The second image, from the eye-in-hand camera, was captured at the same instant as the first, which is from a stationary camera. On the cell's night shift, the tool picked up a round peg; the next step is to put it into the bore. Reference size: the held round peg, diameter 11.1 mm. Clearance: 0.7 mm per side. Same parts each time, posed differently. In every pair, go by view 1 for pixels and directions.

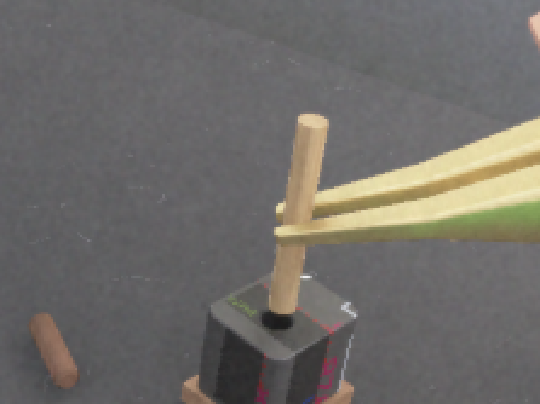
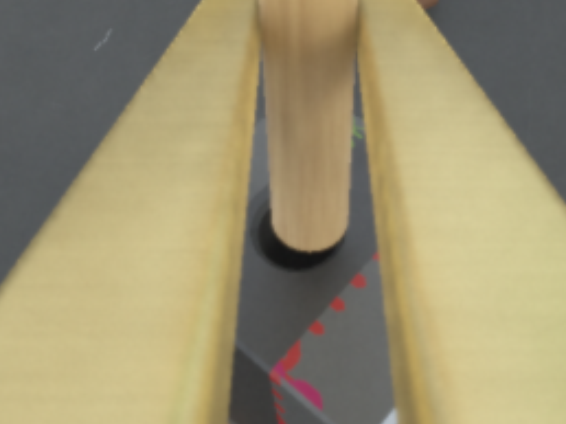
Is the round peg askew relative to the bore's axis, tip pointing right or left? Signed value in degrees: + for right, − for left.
1

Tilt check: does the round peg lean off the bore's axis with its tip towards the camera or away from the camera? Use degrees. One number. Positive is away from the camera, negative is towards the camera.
-3

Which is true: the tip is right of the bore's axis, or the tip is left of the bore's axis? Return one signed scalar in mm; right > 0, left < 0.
1

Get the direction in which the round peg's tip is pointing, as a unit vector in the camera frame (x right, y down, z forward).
[-0.12, 0.84, 0.52]

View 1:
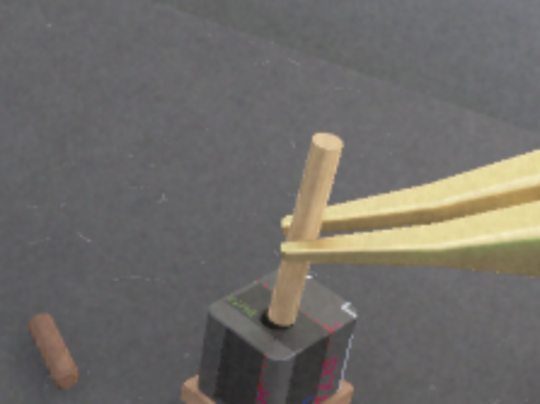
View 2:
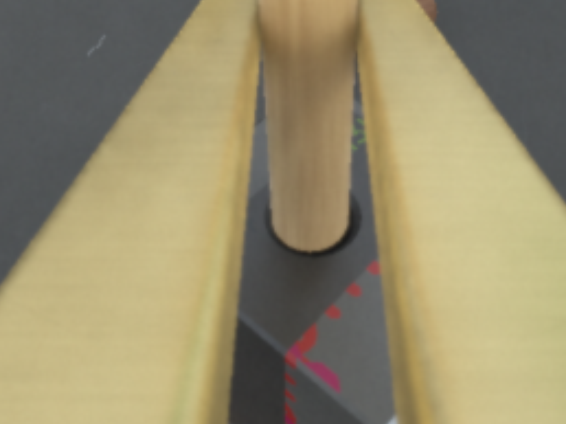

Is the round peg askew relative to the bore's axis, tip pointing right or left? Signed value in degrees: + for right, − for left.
-3

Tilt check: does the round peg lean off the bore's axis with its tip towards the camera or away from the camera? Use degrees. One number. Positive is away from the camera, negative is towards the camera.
1

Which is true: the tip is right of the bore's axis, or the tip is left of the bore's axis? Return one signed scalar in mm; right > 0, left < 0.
2

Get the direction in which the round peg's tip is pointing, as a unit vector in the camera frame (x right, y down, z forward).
[-0.18, 0.80, 0.57]

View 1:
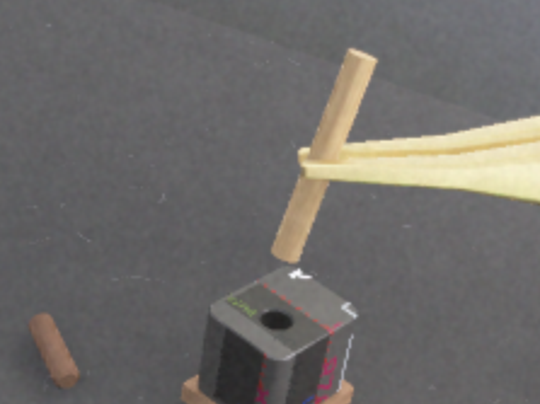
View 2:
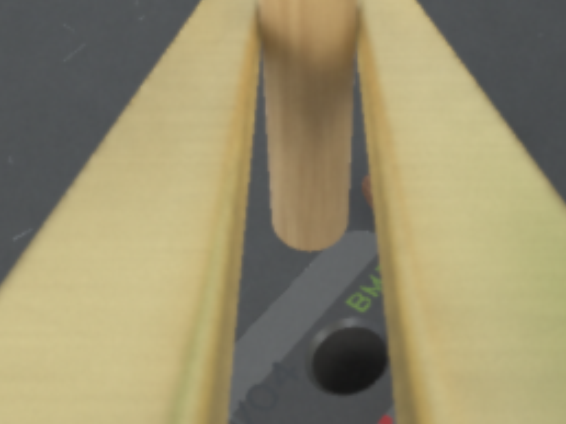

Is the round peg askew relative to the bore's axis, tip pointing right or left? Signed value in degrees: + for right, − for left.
-10

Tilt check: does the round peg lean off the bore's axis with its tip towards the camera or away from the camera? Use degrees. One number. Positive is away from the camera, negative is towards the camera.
-16

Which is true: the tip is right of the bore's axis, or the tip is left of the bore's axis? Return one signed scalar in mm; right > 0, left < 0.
-1

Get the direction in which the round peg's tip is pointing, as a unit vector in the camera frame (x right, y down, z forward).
[-0.33, 0.89, 0.32]

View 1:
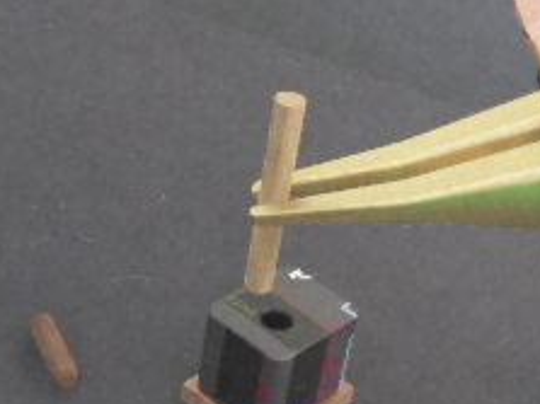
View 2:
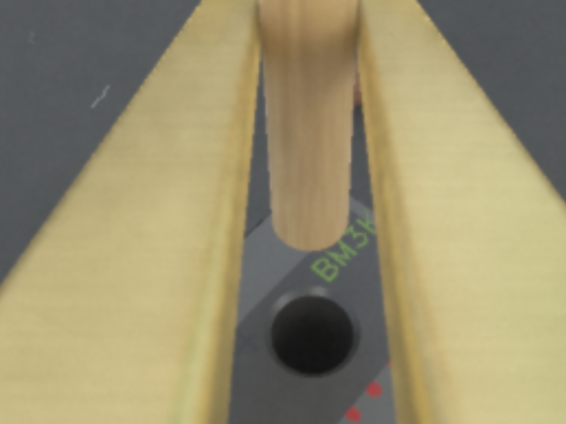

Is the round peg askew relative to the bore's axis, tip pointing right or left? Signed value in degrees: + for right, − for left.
0

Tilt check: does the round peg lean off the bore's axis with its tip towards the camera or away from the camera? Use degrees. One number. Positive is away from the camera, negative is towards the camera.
0

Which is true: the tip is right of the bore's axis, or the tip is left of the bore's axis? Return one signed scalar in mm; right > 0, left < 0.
-9

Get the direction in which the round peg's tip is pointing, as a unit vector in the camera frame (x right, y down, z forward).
[-0.13, 0.82, 0.56]

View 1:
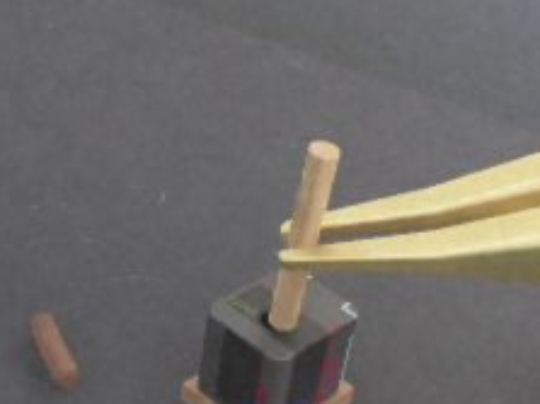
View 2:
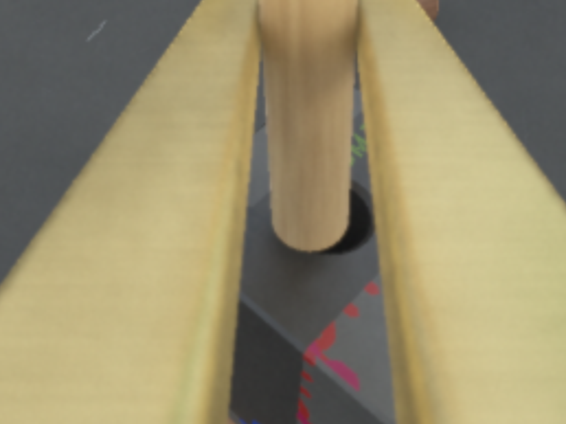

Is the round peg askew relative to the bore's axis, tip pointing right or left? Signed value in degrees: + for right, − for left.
-2

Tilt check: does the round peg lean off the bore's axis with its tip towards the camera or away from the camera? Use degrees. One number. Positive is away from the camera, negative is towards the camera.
3

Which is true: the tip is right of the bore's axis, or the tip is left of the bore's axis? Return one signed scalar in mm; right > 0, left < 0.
2

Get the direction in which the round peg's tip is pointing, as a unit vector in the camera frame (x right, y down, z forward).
[-0.16, 0.78, 0.61]

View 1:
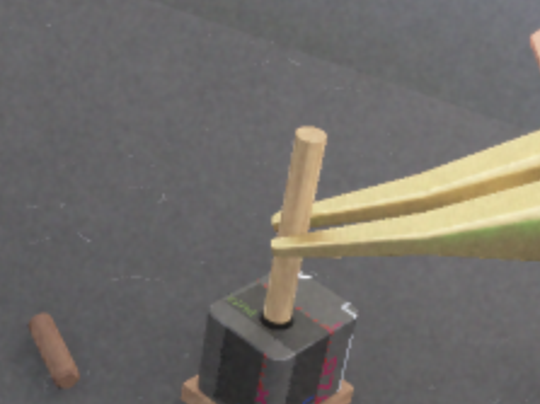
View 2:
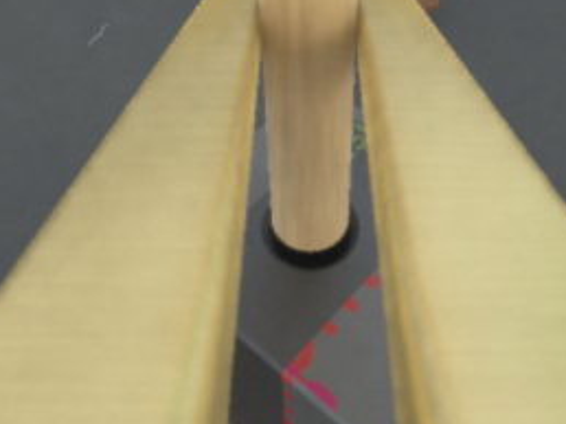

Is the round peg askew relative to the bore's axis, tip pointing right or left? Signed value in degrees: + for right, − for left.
0

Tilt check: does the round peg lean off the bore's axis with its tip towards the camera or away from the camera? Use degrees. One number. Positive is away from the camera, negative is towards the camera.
0

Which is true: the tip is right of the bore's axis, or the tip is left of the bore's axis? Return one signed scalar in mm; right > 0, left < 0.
0

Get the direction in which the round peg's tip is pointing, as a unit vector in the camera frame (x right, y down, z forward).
[-0.13, 0.82, 0.56]
